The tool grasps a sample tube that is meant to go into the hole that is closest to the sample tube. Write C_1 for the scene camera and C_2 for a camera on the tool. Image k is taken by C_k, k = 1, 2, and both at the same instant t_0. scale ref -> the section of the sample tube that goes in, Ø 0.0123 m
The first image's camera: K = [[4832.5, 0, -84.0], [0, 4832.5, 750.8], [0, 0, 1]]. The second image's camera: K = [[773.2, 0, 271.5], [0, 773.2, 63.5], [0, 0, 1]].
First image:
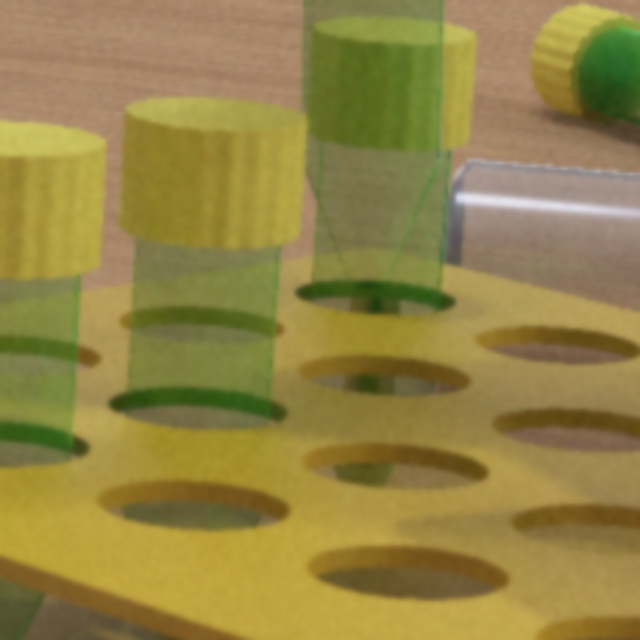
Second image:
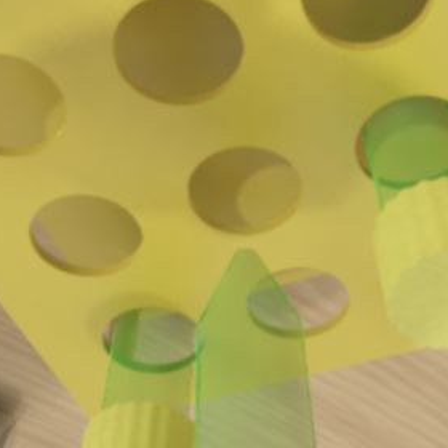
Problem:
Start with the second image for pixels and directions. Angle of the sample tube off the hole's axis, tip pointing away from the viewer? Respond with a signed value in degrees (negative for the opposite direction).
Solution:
-2
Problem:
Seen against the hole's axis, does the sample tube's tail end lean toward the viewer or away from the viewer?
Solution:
Away
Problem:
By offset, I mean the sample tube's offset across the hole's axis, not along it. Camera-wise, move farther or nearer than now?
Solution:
Nearer
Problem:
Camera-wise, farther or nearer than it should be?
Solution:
Farther
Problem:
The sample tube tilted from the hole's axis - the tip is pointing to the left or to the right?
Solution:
Left
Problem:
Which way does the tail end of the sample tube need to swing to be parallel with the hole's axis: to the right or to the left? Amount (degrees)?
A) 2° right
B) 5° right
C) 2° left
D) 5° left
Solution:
C
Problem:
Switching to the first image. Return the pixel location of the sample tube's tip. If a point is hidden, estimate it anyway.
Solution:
(368, 284)
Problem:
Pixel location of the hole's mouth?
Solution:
(384, 375)
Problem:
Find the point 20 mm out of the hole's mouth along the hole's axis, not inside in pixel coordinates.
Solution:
(401, 152)
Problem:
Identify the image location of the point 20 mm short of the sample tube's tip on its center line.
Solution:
(372, 60)
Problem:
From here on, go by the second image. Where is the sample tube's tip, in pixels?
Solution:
(245, 256)
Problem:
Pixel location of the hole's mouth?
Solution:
(245, 192)
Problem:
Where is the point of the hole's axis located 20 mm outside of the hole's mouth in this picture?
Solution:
(245, 312)
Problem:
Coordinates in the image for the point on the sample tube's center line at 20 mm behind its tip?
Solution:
(253, 399)
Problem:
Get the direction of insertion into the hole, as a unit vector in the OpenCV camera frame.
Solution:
[-0.03, -0.53, 0.85]
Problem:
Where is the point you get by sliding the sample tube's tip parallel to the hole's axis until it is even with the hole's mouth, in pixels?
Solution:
(245, 216)
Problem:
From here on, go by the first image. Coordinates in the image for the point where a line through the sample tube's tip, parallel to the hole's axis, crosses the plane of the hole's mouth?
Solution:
(362, 364)
